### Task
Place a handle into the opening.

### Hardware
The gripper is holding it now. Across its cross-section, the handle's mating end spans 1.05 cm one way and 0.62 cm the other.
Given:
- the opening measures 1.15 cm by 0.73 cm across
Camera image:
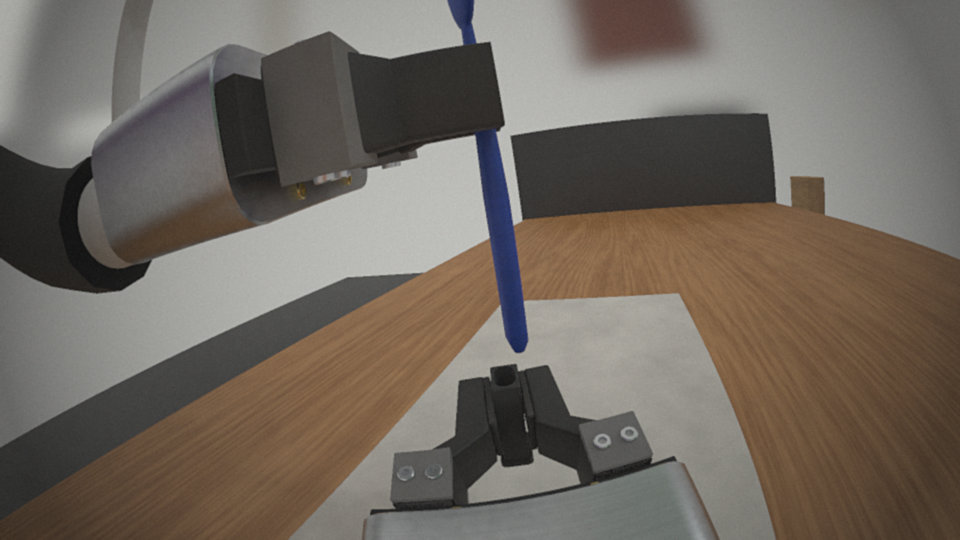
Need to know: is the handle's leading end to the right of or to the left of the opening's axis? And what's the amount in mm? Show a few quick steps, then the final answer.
Leading end at [518, 348], opening at [504, 376]
Gap along the axis ≈ 9.8 mm
Pushed straight in, it lands at [521, 372]
Its miss has a component of 17.3 px to the right
Scale that way ≈ 2.95 px/mm
Offset = 17.3 / 2.95 = 5.9 mm
Final answer: 5.9 mm right
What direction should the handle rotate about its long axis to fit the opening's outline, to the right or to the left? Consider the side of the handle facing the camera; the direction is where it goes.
left
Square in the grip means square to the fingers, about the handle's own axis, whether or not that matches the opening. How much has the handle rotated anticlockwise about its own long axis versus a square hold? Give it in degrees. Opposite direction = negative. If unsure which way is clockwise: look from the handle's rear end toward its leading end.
+14
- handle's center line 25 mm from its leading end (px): [508, 277]
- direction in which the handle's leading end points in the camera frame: [0.16, 0.93, 0.33]
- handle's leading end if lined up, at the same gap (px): [500, 352]
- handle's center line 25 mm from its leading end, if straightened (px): [508, 277]
